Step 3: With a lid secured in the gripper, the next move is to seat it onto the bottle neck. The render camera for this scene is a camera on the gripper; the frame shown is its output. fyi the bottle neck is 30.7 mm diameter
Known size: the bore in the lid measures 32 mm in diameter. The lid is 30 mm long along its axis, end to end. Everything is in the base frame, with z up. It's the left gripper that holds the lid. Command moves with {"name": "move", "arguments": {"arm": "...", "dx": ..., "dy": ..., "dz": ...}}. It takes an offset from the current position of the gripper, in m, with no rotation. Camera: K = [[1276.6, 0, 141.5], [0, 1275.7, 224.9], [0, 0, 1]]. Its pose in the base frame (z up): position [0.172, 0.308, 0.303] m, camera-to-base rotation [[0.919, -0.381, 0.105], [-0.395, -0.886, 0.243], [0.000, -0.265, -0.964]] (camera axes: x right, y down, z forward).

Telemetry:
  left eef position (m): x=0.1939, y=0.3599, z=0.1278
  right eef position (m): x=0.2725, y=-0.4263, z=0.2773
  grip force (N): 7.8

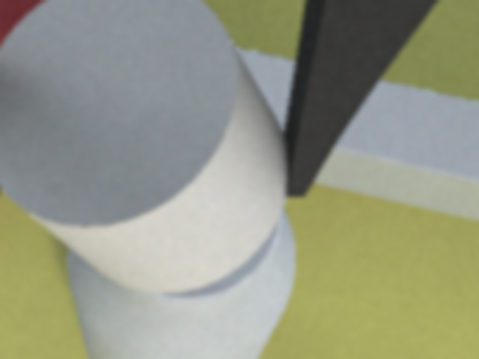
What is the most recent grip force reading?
7.8 N
